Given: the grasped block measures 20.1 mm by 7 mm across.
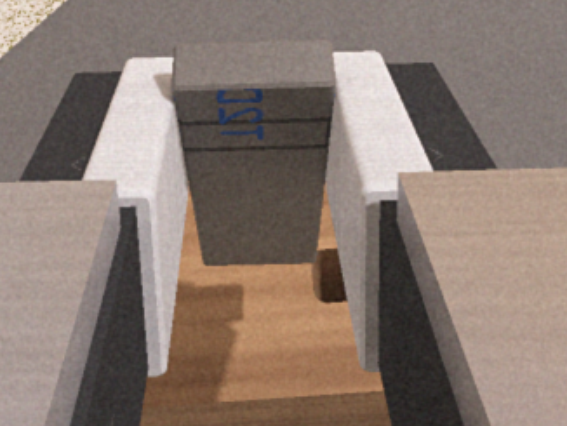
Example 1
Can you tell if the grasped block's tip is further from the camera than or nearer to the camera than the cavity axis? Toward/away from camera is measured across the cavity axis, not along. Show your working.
Tip at [258, 245], cavity at [370, 271]
Gap along the axis ≈ 24.8 mm
Pushed straight in, it lands at [272, 293]
Its miss has a component of 9.0 px nearer to the camera
Scale that way ≈ 5.14 px/mm
Offset = 9.0 / 5.14 = 1.8 mm
So: nearer
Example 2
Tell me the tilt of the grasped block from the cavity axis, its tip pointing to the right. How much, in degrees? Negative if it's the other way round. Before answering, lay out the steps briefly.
Tip at [258, 245]
50 mm back along its center line: [254, 94]
If it were straight, that would be at [215, 97]
The difference has a component of 38.3 px to the right
At about 7.62 px/mm, that's 38.3 / 7.62 = 5.0 mm
Its tail end leans asin(5.0 / 50) = 6° that way, so its tip points to the left
So: -6
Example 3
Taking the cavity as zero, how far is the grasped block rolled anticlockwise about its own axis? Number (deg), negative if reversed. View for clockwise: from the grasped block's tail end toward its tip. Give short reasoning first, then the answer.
Across its tip, its midline runs from [205, 247] to [312, 244]
Matched to the cavity, that would run from [205, 248] to [312, 243]
So it's rolled about 1° clockwise
So: -1
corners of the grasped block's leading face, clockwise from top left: [205, 230], [311, 227], [314, 261], [205, 264]
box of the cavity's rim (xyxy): [309, 240, 435, 304]
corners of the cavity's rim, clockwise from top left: [309, 250], [424, 240], [435, 294], [314, 304]
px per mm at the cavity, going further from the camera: 5.1
